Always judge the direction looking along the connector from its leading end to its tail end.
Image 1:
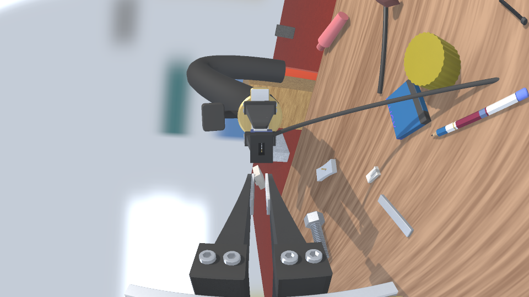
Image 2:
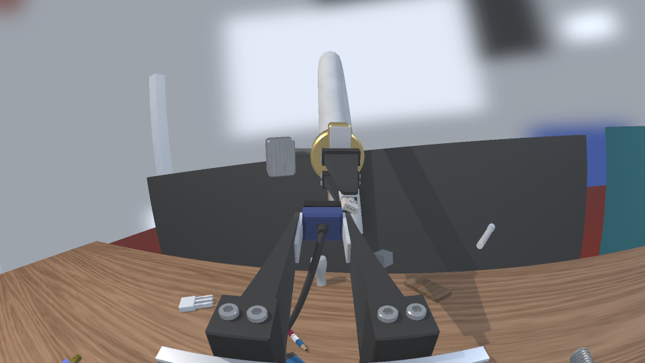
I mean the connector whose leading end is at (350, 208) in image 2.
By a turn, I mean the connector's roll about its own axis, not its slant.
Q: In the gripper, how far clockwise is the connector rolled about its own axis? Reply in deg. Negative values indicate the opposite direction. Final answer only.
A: 26
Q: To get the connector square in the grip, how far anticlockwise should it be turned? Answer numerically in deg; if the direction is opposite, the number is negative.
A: 26
